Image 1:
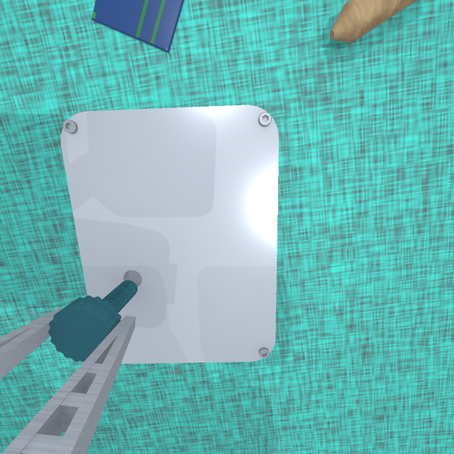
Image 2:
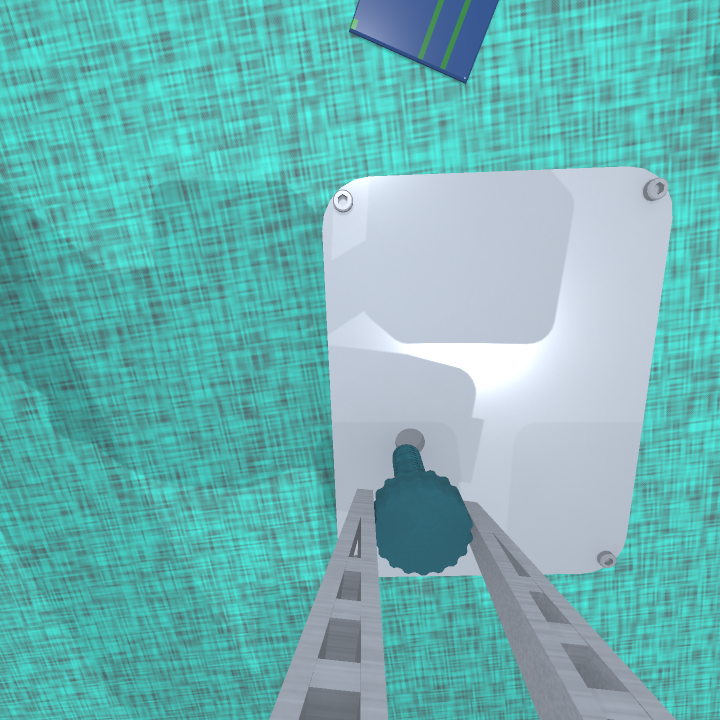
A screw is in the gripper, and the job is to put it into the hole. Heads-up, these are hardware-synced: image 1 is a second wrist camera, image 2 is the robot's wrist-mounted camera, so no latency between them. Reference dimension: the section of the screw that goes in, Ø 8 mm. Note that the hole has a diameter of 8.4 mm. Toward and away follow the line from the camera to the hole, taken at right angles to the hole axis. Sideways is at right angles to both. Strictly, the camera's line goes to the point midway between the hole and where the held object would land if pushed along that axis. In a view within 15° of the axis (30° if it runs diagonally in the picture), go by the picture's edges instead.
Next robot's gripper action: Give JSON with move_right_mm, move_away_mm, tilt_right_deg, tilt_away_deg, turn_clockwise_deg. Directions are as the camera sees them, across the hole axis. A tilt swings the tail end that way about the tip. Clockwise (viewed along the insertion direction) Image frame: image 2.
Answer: {"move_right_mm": 2.2, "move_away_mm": -3.1, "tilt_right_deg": 2, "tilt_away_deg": -1, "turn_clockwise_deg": 0}
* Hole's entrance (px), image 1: [132, 278]
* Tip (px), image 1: [129, 287]
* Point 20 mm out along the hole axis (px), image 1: [104, 304]
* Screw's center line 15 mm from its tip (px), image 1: [108, 308]
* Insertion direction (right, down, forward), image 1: [0.01, -0.19, 0.98]
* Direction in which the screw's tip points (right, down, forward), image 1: [0.04, -0.20, 0.98]
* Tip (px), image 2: [406, 456]
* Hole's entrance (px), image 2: [410, 442]
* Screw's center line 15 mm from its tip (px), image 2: [412, 489]
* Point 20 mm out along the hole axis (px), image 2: [423, 482]
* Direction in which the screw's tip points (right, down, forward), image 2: [0.04, -0.20, 0.98]
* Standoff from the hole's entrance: 0.13 cm
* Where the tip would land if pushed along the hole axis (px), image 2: [405, 454]
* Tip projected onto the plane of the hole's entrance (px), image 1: [130, 286]
